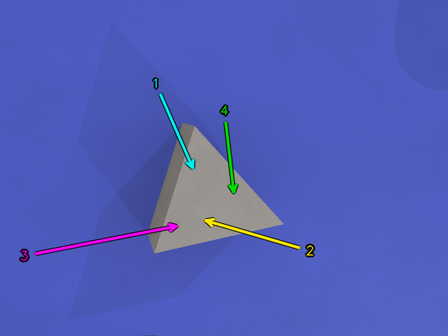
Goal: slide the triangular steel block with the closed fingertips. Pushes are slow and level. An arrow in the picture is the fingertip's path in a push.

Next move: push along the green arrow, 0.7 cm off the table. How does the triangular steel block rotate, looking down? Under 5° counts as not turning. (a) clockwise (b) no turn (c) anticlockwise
a
